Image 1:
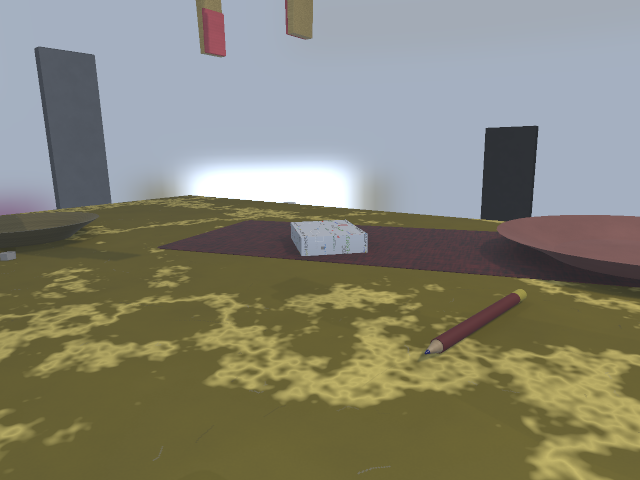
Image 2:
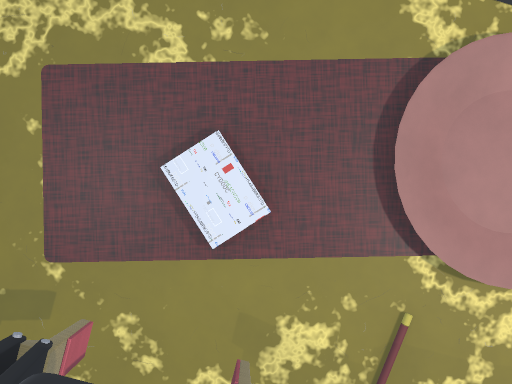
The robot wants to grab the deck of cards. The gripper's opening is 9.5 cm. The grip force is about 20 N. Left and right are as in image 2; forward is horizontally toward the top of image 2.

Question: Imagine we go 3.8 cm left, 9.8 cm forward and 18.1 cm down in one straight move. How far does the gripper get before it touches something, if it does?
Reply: About 20.2 cm
